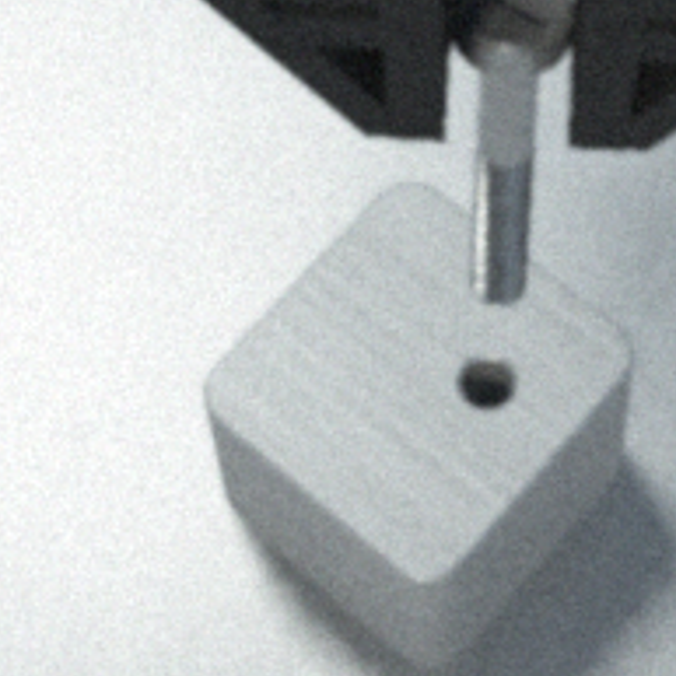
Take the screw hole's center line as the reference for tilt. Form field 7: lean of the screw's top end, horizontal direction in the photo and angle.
Right, 2°
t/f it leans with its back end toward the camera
false
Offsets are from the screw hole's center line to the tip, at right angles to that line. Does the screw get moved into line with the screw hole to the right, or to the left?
left
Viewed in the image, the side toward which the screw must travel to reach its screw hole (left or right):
Left
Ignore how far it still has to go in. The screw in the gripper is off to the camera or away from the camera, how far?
To the camera, 9.3 mm.
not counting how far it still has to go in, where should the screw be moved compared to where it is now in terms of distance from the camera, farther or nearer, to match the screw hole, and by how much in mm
farther, 9.3 mm
